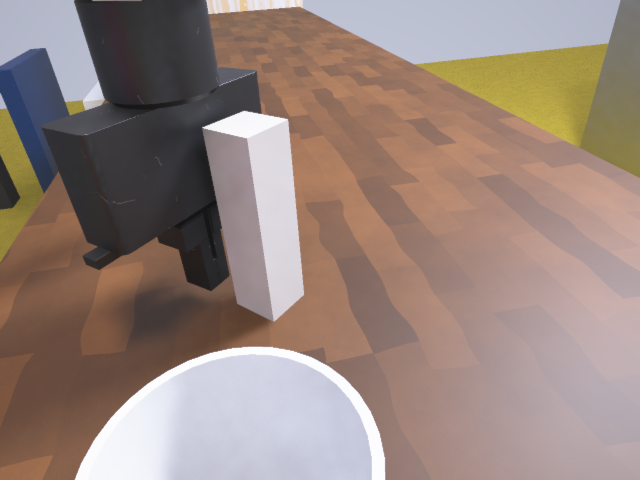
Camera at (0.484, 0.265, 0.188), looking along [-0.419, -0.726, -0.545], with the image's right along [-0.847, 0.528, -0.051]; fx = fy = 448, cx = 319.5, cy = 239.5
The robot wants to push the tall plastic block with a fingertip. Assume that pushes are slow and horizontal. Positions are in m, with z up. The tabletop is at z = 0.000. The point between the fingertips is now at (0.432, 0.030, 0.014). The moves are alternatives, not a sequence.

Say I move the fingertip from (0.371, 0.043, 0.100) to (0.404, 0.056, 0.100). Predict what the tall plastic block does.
It starts to tip over.

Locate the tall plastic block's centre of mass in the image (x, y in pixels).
(259, 222)

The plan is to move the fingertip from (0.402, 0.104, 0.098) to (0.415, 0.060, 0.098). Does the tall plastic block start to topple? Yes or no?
Yes
